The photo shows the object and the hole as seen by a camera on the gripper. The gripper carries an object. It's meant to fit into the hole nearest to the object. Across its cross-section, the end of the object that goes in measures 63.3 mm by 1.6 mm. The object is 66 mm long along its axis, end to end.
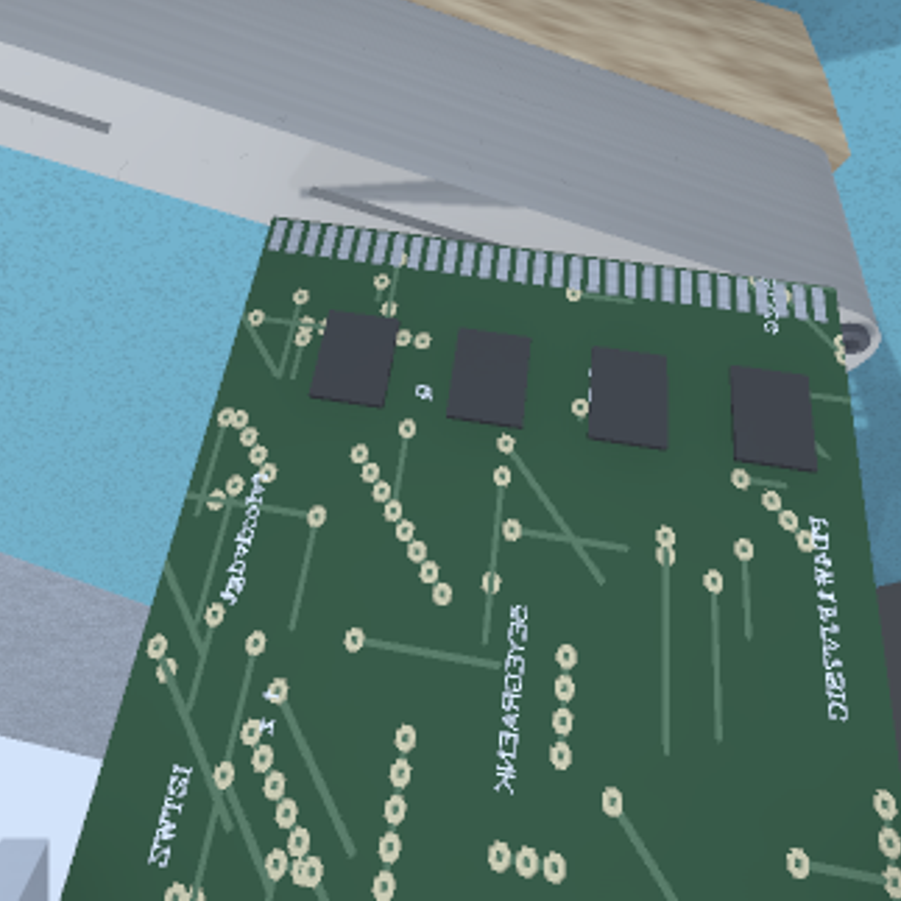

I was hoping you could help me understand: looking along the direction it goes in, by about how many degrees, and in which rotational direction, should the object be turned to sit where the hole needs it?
22° clockwise

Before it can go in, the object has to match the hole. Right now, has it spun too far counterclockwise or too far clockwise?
counterclockwise

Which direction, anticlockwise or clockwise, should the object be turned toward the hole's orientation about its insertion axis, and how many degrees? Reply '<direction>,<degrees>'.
clockwise,22

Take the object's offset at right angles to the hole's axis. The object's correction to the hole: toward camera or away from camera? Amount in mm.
Away from camera, 10 mm.

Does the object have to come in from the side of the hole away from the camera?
No

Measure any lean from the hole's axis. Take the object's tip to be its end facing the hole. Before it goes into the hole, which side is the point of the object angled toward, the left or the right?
It's angled toward the right.

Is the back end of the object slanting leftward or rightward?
It slants leftward.

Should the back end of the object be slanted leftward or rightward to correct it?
It should be slanted rightward.

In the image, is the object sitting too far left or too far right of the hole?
Left

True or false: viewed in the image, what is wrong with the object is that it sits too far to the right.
False

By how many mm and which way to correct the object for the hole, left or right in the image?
1 mm right

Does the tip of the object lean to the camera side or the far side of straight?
It leans to the camera side, by 9°.
